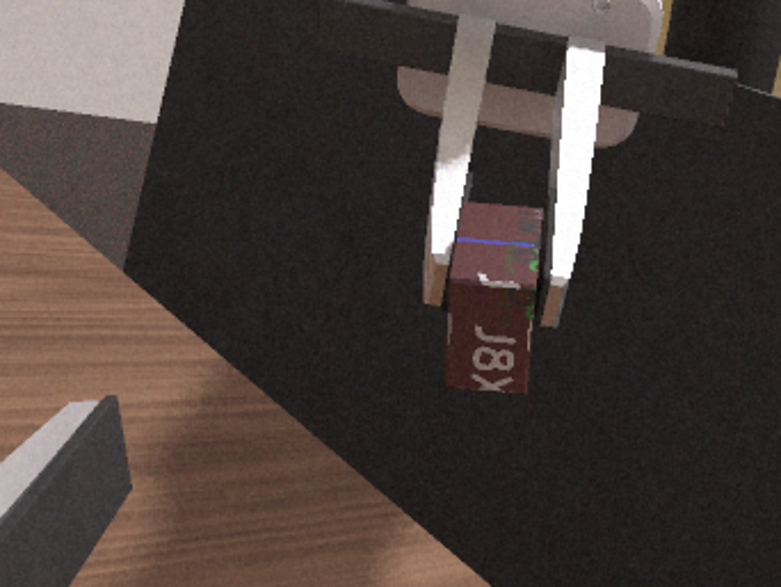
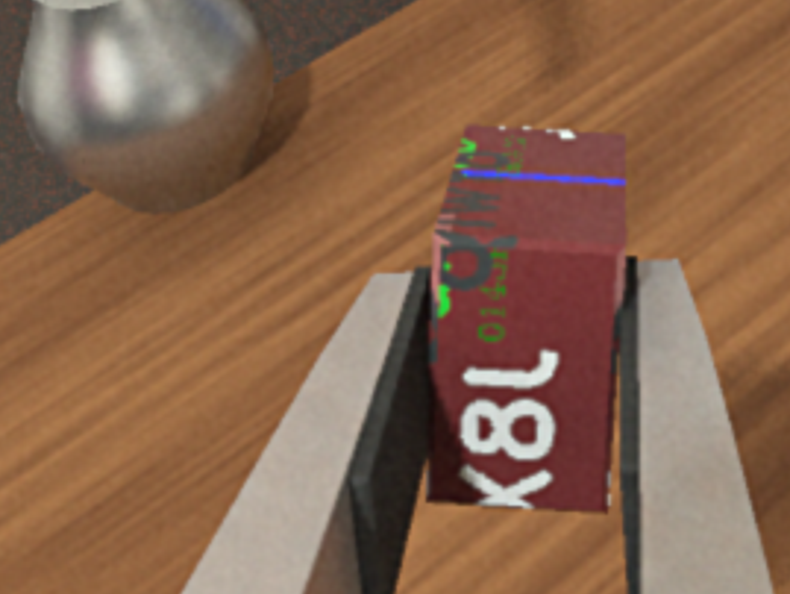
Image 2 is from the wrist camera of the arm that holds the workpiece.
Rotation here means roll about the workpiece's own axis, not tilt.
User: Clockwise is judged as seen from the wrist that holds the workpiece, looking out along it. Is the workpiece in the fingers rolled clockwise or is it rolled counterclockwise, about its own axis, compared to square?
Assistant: clockwise

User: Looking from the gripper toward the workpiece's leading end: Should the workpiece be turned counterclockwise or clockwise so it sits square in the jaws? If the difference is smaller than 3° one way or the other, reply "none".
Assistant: counterclockwise

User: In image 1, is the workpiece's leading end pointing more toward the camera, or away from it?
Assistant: toward

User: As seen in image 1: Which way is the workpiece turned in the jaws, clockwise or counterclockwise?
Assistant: counterclockwise

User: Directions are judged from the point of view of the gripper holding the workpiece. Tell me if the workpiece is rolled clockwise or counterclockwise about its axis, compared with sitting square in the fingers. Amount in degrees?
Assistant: clockwise, 7°

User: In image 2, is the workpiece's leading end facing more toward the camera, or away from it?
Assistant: away
